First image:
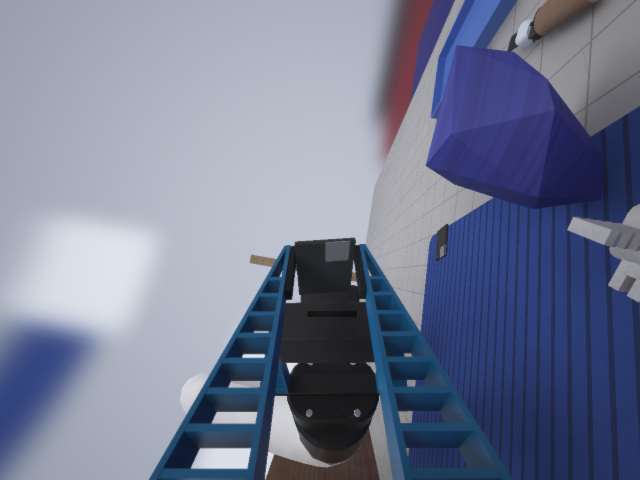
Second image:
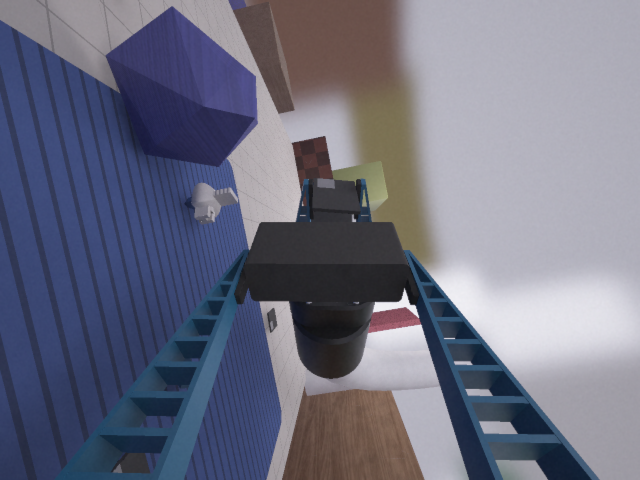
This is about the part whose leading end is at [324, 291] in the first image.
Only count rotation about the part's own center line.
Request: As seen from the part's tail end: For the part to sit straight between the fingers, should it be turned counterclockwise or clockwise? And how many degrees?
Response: Clockwise, 6°
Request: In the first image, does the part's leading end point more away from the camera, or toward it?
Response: Away
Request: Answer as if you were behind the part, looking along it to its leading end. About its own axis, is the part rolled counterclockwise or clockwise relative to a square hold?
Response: Counterclockwise
